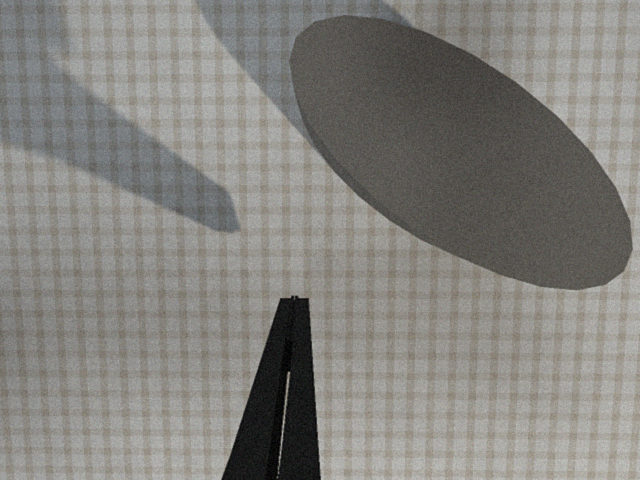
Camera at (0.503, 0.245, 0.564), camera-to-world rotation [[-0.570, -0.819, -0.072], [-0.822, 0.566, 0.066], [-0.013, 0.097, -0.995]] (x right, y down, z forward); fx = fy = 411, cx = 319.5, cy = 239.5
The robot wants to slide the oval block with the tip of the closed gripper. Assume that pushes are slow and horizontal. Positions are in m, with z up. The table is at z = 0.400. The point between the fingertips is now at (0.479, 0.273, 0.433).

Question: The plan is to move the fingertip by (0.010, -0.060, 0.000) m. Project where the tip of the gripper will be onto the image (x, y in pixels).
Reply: (433, 178)

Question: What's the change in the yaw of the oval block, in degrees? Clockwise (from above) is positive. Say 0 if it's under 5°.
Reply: 0
